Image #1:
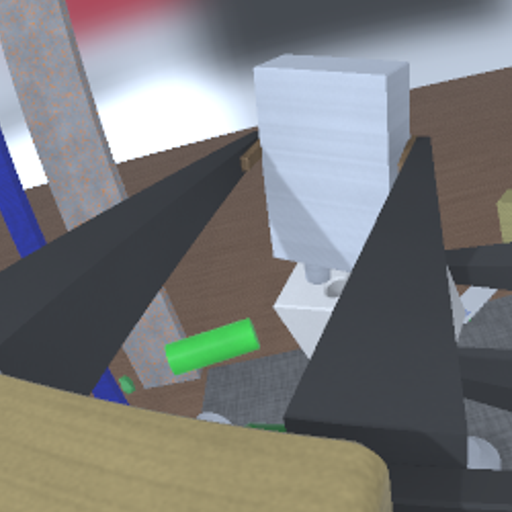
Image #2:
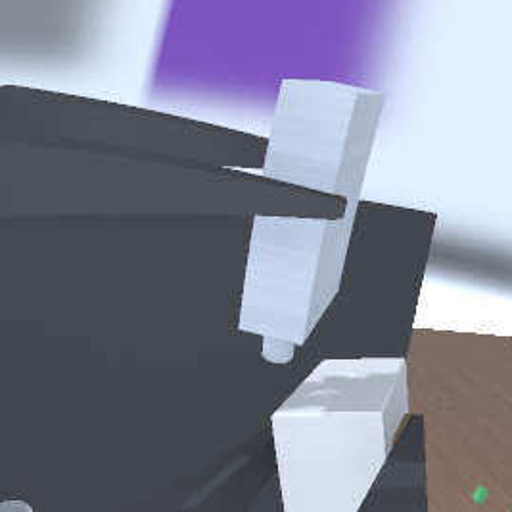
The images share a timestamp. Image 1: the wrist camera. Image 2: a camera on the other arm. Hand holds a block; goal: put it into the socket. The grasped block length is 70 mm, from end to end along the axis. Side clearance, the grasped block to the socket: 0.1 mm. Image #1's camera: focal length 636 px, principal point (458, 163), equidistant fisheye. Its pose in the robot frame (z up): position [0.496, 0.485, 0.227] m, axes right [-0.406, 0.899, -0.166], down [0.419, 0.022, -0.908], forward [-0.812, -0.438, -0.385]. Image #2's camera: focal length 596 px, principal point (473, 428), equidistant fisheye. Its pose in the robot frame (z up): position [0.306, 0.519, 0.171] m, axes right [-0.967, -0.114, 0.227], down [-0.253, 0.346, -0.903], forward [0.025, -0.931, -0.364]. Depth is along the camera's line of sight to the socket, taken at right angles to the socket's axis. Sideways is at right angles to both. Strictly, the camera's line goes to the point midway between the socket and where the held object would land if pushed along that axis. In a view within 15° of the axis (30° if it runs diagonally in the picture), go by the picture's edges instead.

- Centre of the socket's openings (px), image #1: (359, 287)
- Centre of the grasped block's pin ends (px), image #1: (345, 284)
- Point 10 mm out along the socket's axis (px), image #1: (349, 267)
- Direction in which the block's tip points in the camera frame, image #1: [-0.01, 0.93, 0.38]
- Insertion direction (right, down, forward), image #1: [0.26, 0.78, 0.57]
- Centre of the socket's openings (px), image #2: (330, 385)
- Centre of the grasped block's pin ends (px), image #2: (287, 342)
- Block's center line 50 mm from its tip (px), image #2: (321, 165)
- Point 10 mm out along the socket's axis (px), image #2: (328, 351)
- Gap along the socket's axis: 14.0 mm
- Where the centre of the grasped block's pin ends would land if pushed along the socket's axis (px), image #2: (291, 390)
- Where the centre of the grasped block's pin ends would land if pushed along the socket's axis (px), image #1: (360, 312)
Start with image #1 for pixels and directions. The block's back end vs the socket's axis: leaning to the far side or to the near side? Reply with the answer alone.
Far side
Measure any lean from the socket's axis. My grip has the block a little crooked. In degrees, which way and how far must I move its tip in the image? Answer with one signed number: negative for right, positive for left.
-20°
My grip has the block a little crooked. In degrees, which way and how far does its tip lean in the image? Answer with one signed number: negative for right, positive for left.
20°
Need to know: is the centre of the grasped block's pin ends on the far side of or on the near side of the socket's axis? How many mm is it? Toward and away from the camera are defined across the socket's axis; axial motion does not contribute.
Near side, 11.0 mm
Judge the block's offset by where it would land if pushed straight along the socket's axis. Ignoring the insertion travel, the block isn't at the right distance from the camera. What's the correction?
Move it farther from the camera.
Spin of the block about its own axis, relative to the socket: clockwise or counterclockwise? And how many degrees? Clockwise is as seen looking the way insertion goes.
0°
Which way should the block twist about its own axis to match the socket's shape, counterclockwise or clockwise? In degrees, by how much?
0°
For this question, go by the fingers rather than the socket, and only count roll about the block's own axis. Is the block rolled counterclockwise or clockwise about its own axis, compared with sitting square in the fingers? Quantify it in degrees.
Clockwise, 12°
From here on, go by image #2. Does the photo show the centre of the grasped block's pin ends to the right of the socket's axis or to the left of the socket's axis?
Left
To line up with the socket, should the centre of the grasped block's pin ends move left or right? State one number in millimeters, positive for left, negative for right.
-11.5
